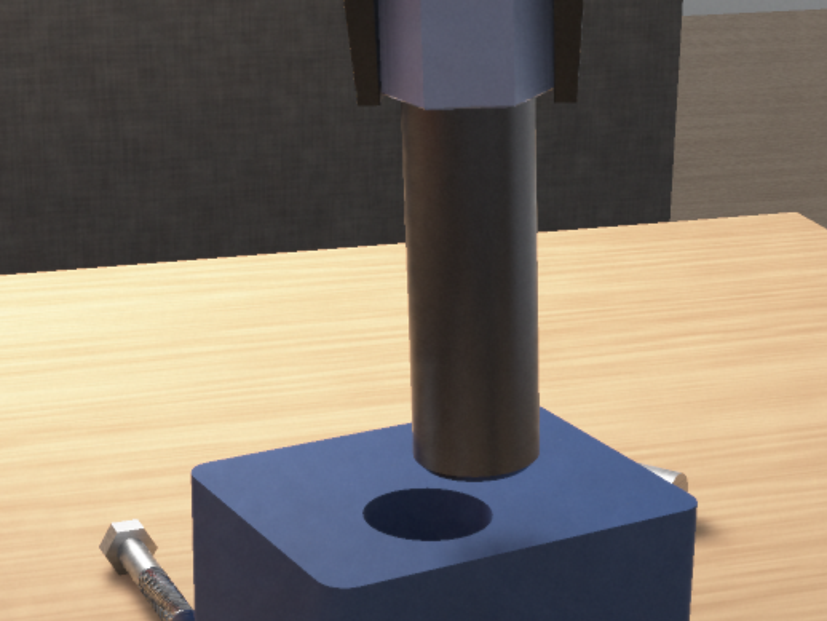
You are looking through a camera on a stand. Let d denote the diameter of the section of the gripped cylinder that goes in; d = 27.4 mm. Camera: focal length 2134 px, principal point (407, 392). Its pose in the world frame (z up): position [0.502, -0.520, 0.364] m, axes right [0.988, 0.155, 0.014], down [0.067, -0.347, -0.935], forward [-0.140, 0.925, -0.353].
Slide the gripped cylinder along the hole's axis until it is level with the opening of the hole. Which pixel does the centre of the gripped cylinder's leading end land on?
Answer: (474, 533)

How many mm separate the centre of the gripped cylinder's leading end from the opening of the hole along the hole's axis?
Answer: 17.1 mm

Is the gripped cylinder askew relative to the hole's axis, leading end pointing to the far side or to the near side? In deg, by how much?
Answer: 0 degrees

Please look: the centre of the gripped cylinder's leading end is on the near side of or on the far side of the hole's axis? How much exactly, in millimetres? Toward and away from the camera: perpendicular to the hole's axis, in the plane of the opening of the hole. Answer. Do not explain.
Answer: 9.9 mm to the near side

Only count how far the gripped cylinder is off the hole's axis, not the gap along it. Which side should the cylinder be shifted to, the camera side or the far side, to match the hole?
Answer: The far side, 9.9 mm.

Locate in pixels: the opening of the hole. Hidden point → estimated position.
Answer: (427, 513)

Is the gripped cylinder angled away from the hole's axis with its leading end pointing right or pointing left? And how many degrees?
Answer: 3 degrees right

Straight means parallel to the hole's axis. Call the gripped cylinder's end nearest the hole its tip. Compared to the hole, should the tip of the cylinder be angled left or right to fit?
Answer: Left.

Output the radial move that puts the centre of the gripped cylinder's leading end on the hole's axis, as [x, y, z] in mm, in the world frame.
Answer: [-11.6, 8.5, 0.0]

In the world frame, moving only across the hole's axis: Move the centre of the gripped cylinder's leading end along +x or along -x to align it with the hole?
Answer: -x

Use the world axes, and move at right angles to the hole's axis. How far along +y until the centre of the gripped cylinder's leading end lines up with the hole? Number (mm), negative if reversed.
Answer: 8.5

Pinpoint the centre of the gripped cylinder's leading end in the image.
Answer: (476, 460)

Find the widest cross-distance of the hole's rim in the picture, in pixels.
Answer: 130

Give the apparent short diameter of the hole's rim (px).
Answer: 52

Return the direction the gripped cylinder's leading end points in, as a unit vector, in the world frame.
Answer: [0.05, 0.00, -1.00]

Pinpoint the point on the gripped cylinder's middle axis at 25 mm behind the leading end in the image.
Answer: (474, 351)
